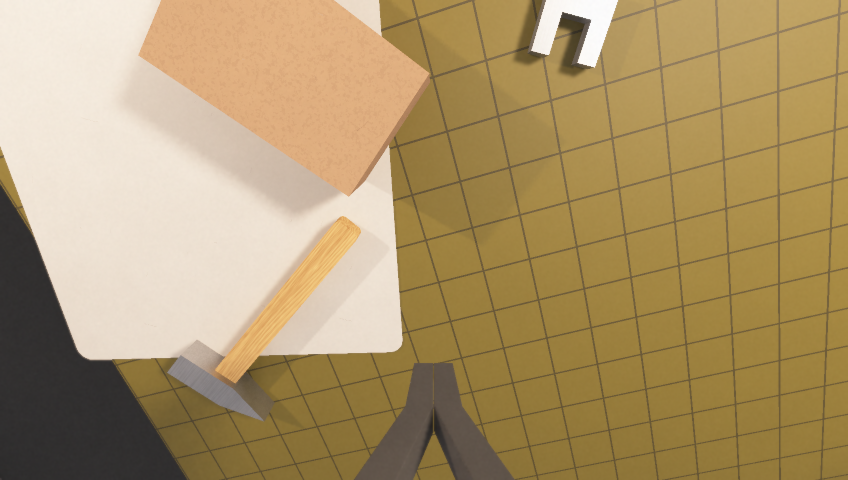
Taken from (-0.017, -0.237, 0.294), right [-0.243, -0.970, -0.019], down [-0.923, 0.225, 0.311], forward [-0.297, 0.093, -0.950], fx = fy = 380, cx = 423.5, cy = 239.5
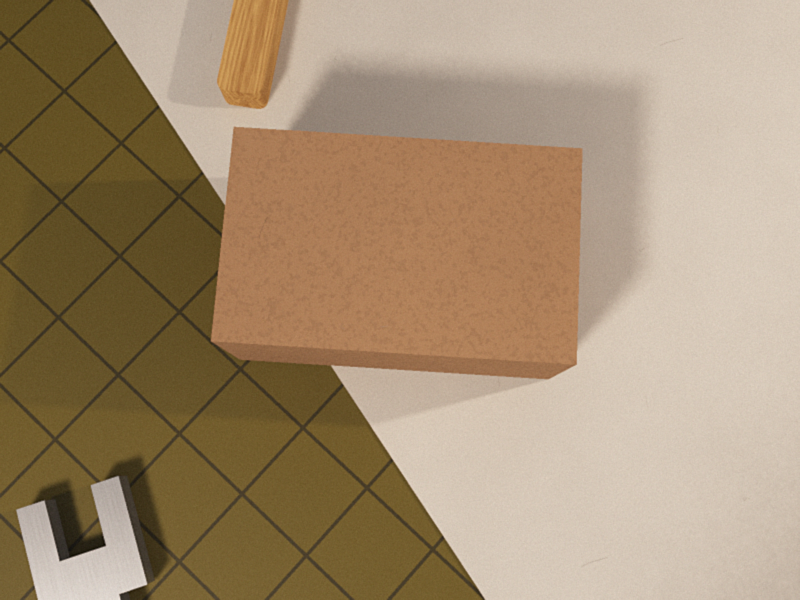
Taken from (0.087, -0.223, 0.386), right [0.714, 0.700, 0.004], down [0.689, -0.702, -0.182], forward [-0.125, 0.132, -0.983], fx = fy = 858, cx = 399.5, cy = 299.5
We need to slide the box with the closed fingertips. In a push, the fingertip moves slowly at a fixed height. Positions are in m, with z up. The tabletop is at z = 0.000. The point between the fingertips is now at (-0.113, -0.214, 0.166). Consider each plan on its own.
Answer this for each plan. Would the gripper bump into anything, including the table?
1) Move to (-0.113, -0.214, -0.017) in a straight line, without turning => Yes
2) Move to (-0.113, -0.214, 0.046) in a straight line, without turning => No
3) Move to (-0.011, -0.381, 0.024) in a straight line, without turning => No
